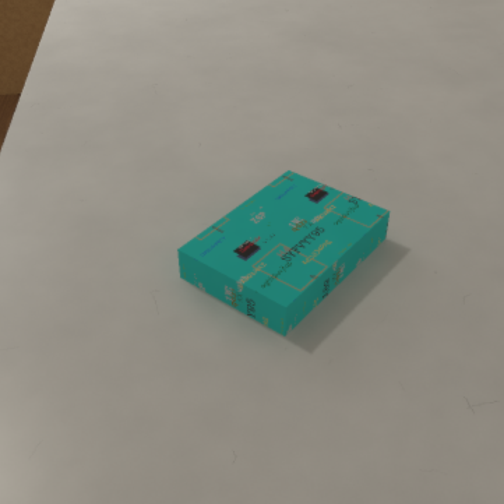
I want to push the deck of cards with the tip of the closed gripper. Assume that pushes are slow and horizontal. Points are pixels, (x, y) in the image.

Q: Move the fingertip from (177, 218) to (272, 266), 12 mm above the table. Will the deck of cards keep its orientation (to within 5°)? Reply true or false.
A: false
